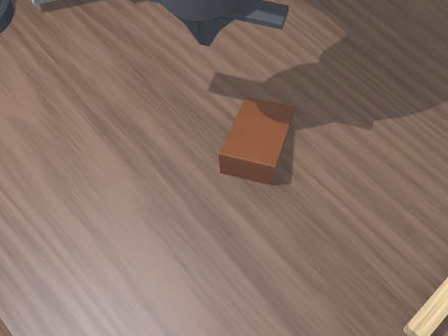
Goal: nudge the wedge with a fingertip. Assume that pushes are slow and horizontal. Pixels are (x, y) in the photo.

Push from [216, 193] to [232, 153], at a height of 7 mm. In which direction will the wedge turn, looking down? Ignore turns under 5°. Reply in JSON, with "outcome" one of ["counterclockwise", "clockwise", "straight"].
{"outcome": "clockwise"}
